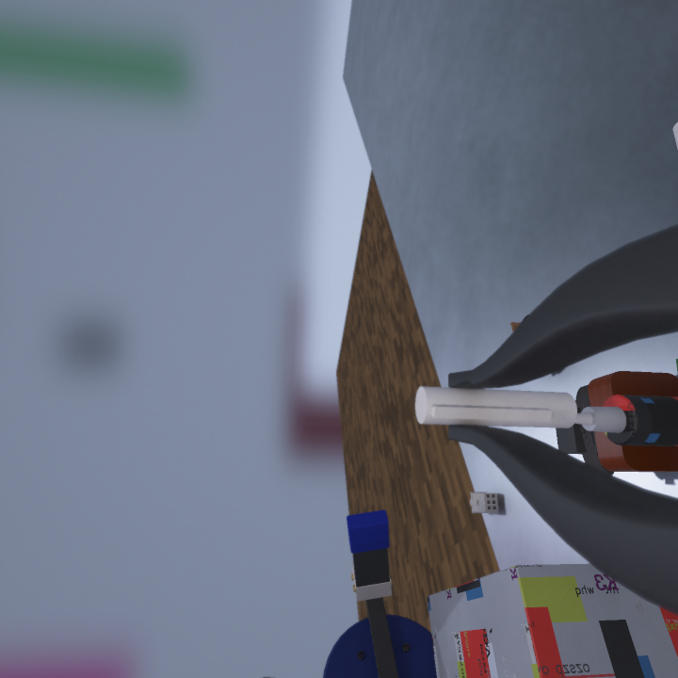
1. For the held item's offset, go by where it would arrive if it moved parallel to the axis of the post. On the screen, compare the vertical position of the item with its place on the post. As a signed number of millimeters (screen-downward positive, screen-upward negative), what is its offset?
-2.4 mm
